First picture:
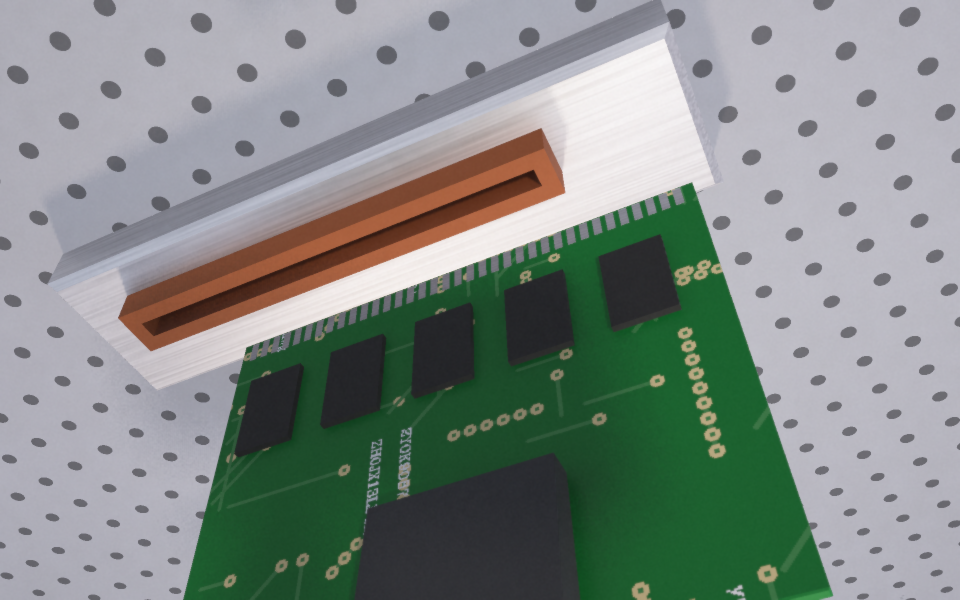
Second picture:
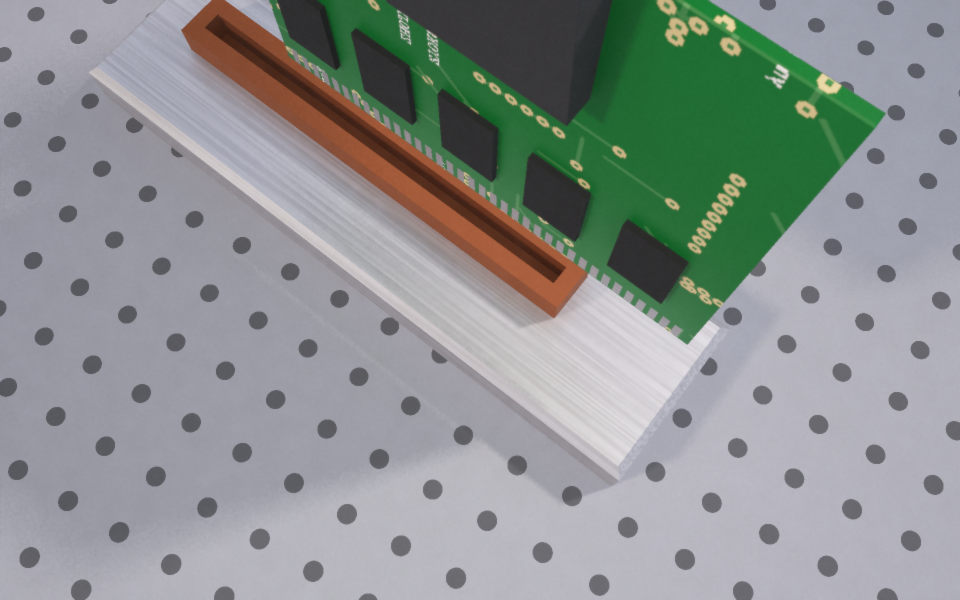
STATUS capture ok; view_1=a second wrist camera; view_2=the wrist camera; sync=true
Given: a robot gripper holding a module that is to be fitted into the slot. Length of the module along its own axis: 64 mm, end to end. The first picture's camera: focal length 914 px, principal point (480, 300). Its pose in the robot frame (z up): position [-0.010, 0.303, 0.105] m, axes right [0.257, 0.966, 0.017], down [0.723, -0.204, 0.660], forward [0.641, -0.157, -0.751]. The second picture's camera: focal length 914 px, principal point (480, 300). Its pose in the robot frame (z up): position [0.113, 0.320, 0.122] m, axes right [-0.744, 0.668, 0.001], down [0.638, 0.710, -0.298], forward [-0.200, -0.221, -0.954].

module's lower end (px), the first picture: (455, 273)
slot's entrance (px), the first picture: (330, 258)
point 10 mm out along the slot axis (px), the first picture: (323, 297)
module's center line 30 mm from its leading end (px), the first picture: (454, 424)
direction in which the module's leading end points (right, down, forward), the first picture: [-0.02, -0.66, 0.75]
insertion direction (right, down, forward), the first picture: [-0.02, -0.66, 0.75]
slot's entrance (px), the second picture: (377, 142)
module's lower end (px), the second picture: (481, 190)
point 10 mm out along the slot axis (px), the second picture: (370, 112)
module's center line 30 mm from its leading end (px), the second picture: (482, 83)
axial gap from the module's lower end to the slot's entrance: 14.5 mm
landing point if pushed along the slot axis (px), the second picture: (481, 227)
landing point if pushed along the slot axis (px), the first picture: (455, 216)
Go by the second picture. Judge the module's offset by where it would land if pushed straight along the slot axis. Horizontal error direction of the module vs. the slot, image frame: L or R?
R
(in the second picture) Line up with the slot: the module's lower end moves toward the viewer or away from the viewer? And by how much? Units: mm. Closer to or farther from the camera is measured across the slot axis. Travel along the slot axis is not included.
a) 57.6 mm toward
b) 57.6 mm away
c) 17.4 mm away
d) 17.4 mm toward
c
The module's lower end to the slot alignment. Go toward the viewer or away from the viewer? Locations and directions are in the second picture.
away
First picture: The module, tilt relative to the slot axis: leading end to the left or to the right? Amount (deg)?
0°
